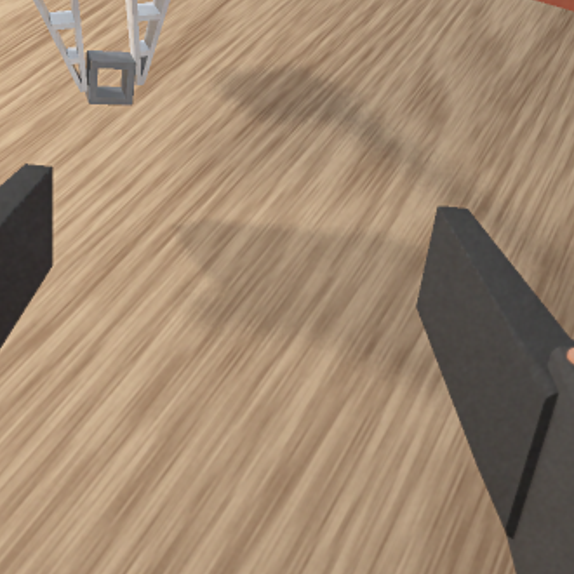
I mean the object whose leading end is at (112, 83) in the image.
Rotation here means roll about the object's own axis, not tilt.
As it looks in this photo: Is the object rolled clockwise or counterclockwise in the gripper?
Clockwise
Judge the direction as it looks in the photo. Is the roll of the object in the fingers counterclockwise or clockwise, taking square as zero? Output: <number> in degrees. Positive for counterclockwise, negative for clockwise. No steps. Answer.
-9
